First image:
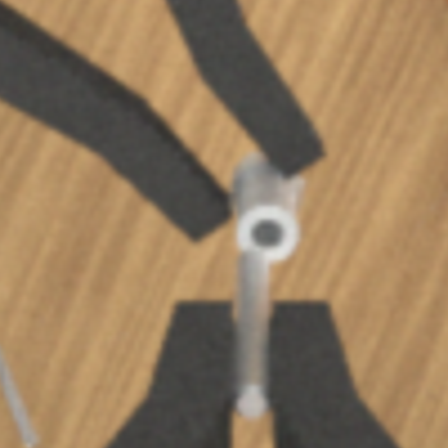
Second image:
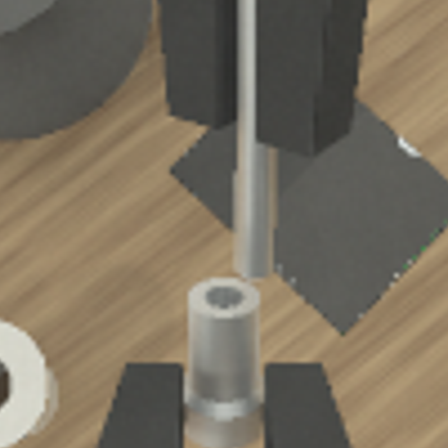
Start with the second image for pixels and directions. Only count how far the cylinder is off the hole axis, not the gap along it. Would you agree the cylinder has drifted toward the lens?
No
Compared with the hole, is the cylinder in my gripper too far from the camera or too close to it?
It's too far from the camera.
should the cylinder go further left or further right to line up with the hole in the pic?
further left
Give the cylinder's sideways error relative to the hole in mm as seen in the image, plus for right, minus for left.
+4 mm
